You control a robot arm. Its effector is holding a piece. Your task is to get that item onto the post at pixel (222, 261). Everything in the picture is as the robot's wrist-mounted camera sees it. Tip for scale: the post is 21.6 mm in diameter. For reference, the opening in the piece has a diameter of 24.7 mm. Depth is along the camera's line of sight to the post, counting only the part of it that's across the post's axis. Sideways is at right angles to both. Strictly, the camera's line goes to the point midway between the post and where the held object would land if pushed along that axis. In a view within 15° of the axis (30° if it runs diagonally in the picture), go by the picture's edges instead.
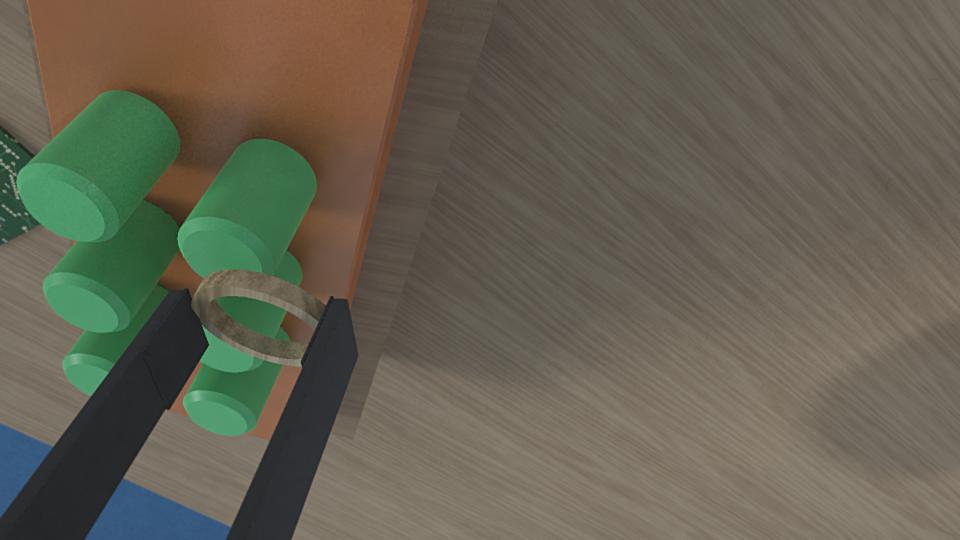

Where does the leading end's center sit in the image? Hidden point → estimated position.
(271, 312)
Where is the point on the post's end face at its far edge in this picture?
(212, 282)
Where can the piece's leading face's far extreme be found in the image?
(254, 337)
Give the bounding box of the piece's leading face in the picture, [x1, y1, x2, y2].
[200, 268, 342, 349]
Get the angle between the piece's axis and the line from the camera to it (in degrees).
64°
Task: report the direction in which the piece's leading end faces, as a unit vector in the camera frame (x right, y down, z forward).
[0.20, -0.80, 0.57]
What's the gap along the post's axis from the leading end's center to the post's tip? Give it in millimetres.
7.0 mm
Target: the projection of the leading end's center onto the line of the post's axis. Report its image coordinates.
(208, 283)
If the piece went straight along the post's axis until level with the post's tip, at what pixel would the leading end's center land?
(283, 289)
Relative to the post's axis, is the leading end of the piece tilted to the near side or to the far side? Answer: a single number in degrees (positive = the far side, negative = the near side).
-10
